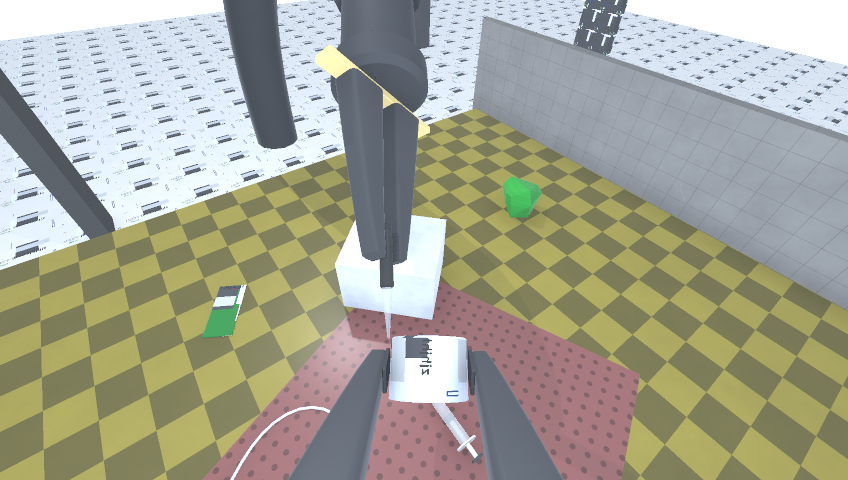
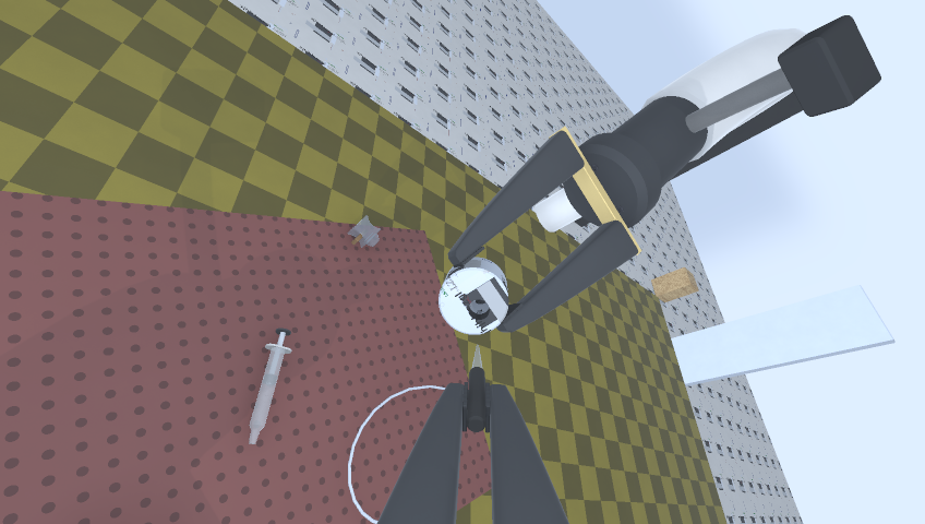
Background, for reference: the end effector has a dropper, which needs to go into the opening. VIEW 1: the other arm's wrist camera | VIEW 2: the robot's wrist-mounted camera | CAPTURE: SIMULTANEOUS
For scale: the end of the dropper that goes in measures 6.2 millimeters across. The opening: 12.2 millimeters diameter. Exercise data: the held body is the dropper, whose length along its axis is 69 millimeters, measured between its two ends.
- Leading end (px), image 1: [388, 338]
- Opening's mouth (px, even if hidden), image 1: [419, 337]
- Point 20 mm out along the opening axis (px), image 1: [419, 299]
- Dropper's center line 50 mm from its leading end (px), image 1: [386, 253]
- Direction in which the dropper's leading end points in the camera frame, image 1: [0.06, 0.94, -0.33]
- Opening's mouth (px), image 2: [478, 309]
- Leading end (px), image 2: [477, 345]
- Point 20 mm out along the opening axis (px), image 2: [477, 322]
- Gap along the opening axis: 0.2 mm
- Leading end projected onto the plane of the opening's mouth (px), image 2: [477, 345]
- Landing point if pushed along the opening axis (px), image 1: [388, 338]
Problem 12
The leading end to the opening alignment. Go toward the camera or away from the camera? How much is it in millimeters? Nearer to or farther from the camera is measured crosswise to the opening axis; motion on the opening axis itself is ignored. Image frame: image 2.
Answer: Toward, 21.4 mm
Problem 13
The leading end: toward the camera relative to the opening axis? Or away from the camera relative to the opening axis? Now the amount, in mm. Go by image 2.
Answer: Away, 21.4 mm
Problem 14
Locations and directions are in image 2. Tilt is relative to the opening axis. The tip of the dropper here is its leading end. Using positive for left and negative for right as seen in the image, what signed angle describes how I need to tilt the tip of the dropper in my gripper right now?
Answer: -2°
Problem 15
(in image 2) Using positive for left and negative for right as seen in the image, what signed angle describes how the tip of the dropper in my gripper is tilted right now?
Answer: 2°
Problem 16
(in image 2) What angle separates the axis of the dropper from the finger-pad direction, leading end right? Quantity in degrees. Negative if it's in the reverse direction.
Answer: 0
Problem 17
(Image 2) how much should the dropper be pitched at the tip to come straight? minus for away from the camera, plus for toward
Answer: -4°
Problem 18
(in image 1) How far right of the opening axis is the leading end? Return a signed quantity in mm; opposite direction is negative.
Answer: -16.5
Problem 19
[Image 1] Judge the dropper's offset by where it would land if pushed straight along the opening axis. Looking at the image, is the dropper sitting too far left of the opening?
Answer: Yes
